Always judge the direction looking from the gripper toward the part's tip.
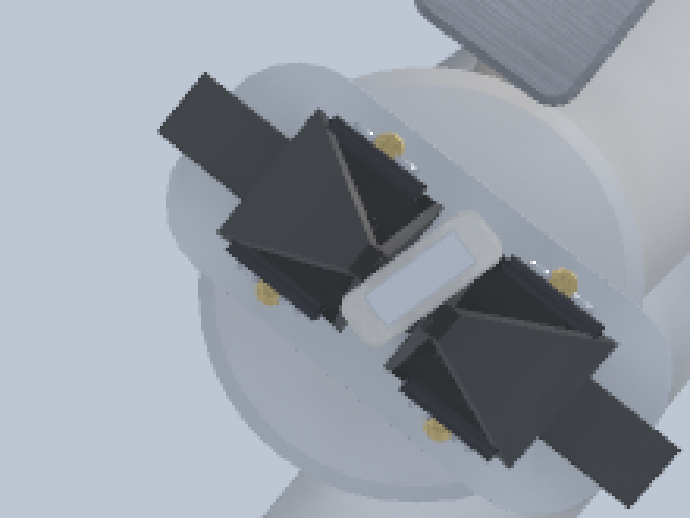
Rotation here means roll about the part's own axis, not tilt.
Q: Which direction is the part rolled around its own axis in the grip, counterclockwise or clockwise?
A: counterclockwise
